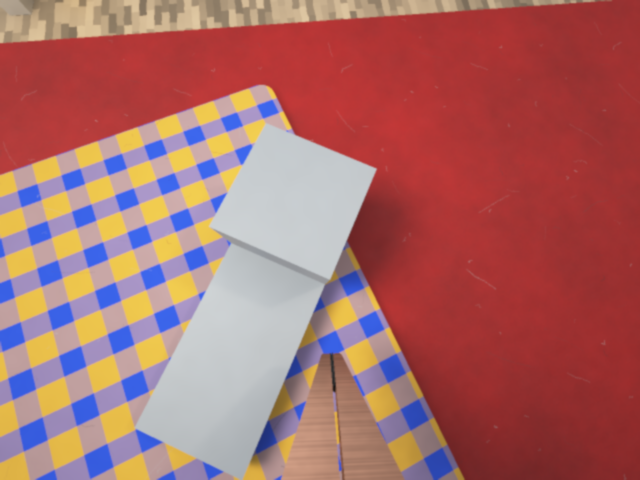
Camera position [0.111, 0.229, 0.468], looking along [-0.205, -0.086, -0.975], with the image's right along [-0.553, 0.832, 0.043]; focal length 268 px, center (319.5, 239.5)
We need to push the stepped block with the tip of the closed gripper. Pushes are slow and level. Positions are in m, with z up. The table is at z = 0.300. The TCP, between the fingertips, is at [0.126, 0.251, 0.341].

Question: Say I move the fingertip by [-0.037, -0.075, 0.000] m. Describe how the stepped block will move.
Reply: It slides along with almost no turn.

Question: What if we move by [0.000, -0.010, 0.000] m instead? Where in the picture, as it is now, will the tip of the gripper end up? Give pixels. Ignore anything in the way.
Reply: [311, 343]

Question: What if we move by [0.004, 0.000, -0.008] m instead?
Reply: [325, 359]

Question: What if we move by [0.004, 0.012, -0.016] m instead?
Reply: [343, 371]
